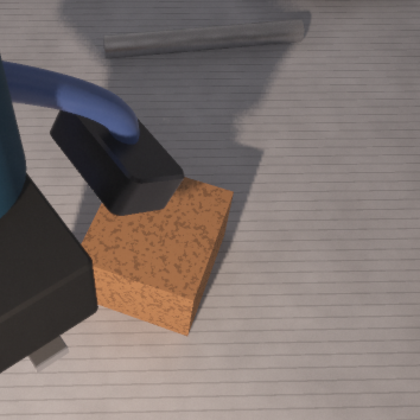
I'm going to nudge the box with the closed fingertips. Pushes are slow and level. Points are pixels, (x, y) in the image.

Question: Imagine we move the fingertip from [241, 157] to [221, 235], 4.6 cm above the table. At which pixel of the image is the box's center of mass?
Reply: [155, 246]

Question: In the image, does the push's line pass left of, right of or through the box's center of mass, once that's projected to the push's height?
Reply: Right of it

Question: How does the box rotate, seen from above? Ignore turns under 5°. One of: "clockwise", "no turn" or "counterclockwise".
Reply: clockwise
